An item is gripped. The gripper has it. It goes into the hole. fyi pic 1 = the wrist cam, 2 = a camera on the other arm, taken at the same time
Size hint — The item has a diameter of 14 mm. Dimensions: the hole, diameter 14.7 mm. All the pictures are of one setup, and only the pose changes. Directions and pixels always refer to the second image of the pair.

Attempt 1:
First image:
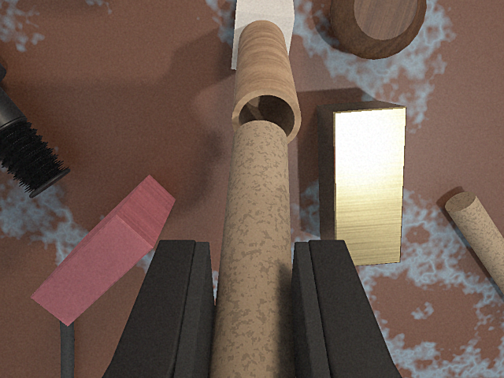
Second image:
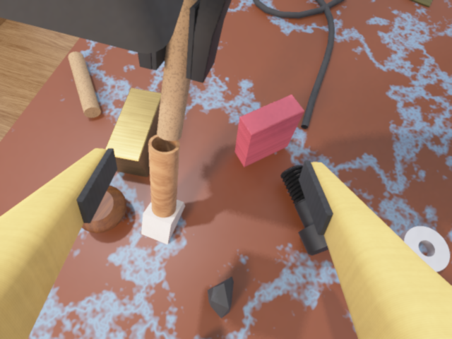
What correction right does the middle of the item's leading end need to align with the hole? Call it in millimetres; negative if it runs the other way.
-2.8
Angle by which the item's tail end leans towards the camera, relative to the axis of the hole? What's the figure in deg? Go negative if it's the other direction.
-9
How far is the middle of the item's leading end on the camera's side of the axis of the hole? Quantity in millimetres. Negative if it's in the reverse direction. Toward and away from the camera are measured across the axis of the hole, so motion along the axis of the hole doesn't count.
-2.6

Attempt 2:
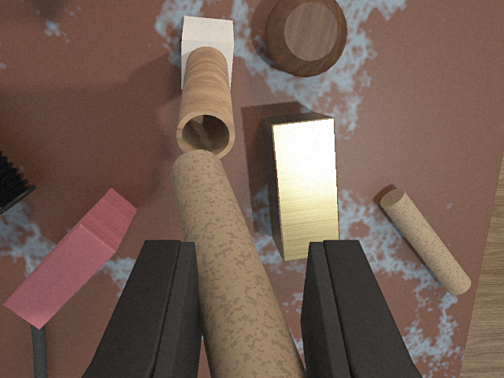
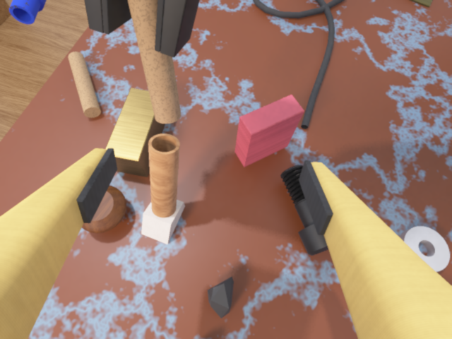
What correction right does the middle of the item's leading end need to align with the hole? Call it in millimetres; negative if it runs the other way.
-1.9
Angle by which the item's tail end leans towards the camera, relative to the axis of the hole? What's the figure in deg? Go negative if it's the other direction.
-3
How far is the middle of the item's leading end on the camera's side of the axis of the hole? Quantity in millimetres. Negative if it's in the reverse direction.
1.0

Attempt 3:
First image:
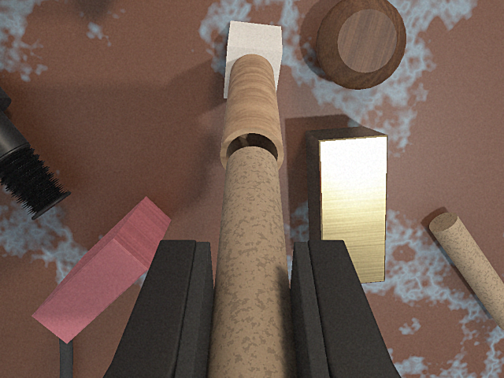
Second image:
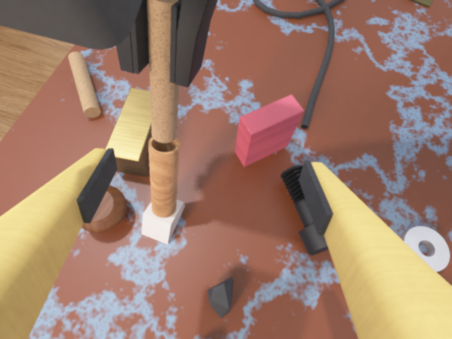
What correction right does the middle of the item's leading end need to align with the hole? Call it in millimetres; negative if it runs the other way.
0.0
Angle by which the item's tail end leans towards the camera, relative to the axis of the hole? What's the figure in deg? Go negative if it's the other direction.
0
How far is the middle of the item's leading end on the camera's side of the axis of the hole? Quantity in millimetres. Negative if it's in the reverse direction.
0.0

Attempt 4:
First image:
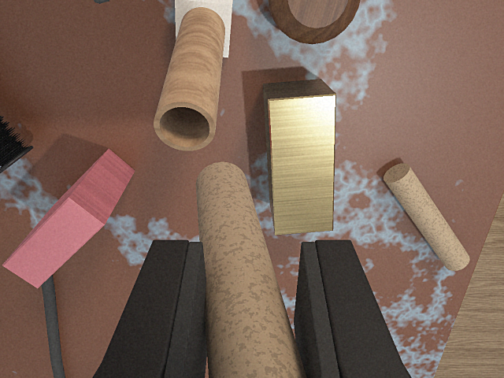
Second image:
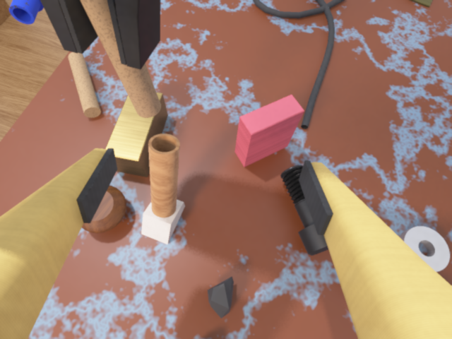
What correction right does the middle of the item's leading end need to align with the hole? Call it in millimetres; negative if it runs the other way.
8.3
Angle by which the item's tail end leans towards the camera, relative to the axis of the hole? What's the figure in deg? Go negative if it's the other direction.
13
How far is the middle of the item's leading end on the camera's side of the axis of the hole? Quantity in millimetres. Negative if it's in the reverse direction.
-9.8
